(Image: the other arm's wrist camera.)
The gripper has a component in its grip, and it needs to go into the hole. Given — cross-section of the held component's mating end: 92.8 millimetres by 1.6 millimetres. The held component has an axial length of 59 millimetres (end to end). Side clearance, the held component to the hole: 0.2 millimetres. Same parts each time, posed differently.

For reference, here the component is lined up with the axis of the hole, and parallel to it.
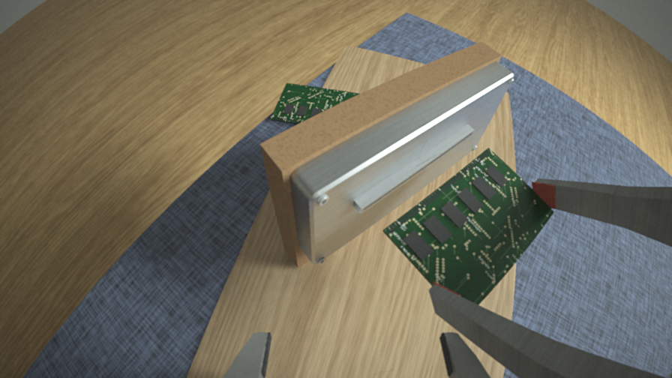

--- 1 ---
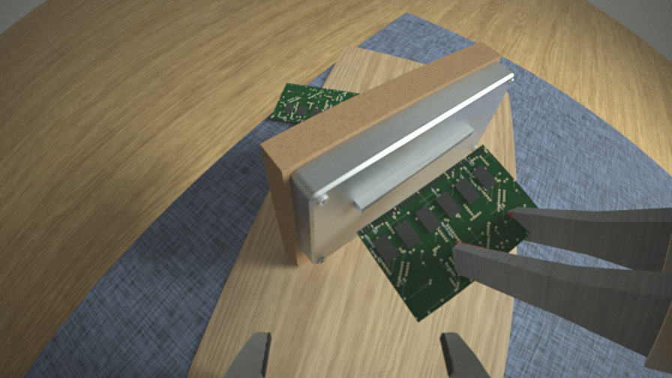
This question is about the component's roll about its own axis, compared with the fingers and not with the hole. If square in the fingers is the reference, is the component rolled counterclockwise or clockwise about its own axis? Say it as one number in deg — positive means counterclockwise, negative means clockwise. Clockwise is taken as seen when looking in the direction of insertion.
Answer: 26
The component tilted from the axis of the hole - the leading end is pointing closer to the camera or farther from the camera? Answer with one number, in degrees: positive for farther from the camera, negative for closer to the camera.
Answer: 3
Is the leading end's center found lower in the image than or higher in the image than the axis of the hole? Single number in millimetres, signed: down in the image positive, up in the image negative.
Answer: 8.6
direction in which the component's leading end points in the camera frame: [-0.52, -0.74, 0.43]
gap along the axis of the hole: 7.1 mm

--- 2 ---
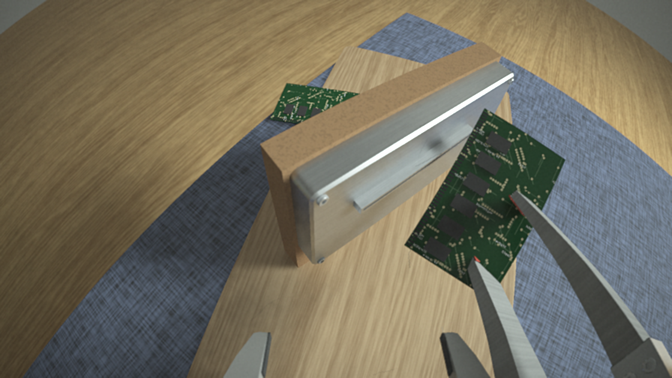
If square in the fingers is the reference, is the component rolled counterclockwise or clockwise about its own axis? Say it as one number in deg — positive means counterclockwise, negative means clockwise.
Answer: -25
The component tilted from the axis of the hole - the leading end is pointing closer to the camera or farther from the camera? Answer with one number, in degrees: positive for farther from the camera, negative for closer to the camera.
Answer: -11
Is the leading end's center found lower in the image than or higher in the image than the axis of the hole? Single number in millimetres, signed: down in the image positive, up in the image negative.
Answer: -5.3
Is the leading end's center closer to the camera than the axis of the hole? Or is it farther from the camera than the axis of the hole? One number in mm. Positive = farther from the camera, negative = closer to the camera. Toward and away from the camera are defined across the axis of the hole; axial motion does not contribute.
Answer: 2.3
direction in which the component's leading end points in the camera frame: [-0.81, -0.52, 0.27]
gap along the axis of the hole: 11.8 mm

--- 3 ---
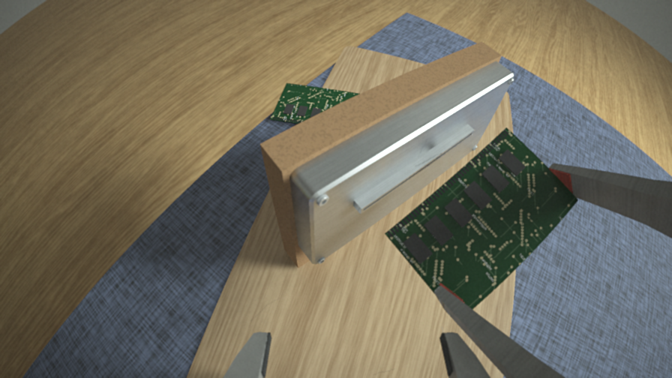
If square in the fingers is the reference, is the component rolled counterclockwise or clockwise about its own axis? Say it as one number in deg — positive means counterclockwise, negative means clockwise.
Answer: 6
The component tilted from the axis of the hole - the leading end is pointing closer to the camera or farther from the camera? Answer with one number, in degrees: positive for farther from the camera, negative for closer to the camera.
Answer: 2
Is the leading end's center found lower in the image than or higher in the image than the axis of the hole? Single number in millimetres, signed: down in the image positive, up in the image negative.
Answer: -5.2
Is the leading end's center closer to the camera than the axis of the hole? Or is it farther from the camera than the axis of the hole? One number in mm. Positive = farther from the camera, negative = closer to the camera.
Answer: -5.8
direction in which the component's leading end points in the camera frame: [-0.58, -0.70, 0.42]
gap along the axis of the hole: 16.1 mm

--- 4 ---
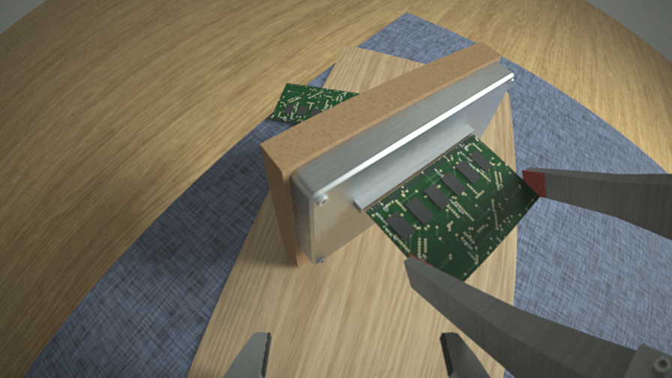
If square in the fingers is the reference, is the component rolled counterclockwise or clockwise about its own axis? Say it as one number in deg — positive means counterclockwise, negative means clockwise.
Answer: 0
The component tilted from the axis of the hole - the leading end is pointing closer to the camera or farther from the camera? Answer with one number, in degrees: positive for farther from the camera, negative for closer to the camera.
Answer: 0
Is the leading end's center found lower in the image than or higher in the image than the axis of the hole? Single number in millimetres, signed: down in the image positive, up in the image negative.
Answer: -0.1
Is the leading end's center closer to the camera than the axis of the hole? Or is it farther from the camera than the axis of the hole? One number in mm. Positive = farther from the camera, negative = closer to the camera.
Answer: 0.0
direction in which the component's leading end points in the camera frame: [-0.61, -0.68, 0.40]
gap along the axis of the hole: 1.1 mm

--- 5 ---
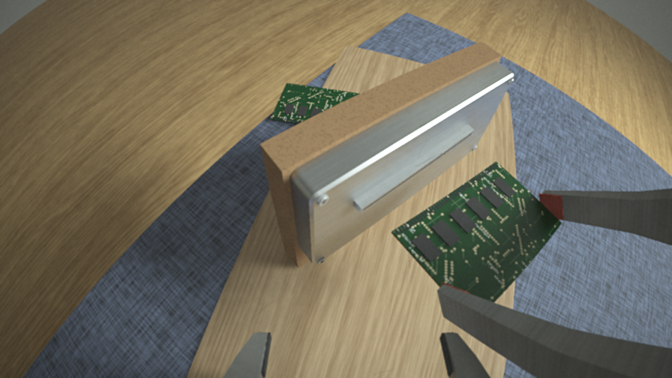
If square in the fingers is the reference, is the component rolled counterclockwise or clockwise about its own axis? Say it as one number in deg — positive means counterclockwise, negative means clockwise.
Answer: 0
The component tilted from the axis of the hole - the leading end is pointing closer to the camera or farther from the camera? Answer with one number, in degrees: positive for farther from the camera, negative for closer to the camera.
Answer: 6
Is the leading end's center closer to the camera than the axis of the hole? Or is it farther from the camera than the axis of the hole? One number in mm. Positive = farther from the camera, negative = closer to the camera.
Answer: 3.3
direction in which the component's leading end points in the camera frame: [-0.57, -0.66, 0.49]
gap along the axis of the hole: 20.5 mm

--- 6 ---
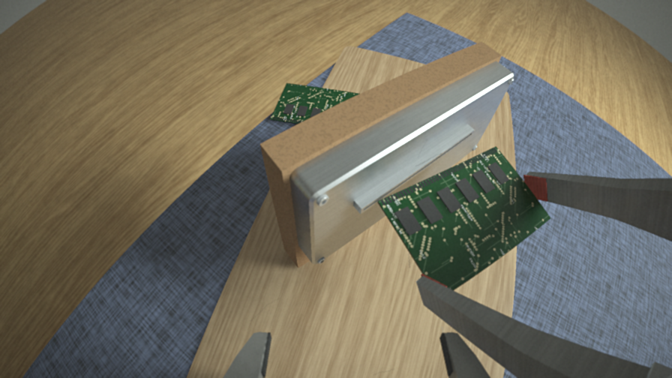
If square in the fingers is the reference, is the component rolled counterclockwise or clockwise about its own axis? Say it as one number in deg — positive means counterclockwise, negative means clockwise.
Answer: 0
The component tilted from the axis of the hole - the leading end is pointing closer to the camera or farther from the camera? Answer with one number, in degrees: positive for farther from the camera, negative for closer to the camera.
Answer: 5
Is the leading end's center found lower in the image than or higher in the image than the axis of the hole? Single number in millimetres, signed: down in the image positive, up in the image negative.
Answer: -5.8
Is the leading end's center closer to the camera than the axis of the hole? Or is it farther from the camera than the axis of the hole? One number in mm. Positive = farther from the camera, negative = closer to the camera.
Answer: 6.6
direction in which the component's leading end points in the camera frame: [-0.46, -0.78, 0.43]
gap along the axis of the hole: 8.3 mm

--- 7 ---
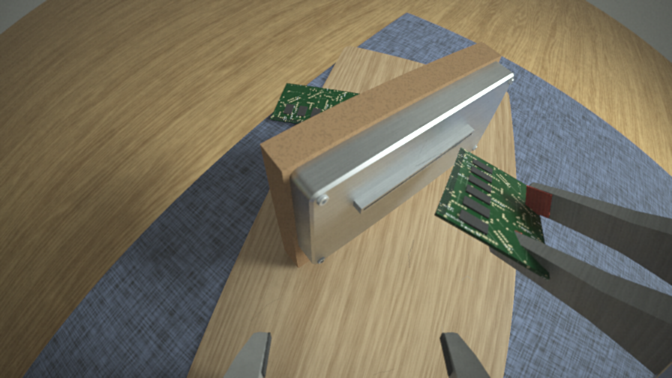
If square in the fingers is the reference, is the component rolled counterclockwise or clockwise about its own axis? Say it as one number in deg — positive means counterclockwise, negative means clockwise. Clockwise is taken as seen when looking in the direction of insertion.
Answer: -27
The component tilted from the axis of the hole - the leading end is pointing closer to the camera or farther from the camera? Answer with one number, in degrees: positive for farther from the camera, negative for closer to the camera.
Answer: -14
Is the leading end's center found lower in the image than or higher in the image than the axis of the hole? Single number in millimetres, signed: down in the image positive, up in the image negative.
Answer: -7.0
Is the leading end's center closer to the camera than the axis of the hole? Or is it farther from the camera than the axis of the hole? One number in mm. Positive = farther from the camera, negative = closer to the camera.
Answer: -8.9
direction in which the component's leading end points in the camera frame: [-0.85, -0.48, 0.23]
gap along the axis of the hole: 15.0 mm
